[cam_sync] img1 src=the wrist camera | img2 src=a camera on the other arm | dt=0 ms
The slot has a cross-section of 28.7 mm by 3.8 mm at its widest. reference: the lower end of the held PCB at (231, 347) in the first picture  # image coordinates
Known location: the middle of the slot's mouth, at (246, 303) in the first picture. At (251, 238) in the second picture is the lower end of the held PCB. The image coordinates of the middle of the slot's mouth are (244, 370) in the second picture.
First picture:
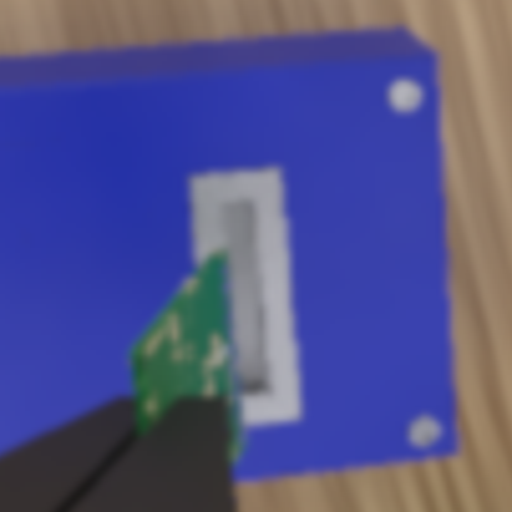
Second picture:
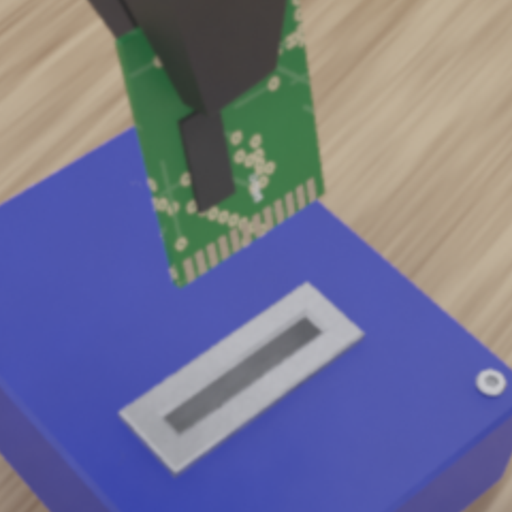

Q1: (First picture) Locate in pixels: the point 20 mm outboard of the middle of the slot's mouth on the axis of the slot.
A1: (259, 350)

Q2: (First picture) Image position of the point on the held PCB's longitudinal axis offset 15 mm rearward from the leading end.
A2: (201, 391)

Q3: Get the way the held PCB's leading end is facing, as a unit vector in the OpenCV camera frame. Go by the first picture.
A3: [0.00, -0.18, 0.98]

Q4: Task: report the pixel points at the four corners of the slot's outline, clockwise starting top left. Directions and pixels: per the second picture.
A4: (162, 414), (305, 313), (322, 329), (179, 431)

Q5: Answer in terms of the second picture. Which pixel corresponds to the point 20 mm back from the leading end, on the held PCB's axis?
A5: (228, 115)

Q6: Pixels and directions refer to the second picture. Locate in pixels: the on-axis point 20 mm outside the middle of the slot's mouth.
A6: (252, 292)

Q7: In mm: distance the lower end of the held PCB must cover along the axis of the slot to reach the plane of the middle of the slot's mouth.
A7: 25.6 mm

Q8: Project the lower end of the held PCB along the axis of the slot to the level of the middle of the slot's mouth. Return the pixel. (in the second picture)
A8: (242, 343)

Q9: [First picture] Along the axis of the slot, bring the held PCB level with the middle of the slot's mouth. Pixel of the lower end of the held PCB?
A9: (217, 286)

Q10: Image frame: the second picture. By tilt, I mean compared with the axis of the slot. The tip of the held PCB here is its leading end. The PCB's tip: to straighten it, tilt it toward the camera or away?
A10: Away, by 13°.

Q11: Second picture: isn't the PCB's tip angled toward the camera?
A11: yes

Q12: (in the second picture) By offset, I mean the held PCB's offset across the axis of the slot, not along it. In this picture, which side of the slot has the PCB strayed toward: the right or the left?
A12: It has strayed toward the left.

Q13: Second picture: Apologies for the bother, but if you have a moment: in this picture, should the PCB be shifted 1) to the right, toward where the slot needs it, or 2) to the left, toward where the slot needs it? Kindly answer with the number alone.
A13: 1

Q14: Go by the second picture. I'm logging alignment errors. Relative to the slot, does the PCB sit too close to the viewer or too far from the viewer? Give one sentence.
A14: It sits too far from the viewer.

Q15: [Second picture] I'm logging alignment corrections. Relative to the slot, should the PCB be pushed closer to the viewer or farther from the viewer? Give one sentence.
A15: It should be pushed closer to the viewer.

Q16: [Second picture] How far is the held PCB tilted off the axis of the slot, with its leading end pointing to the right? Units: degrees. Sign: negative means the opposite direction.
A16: 12

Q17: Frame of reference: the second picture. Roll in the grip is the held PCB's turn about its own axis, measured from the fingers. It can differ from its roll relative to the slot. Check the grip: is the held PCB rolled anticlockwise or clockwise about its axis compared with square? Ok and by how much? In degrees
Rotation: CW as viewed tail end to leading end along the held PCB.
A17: 0°
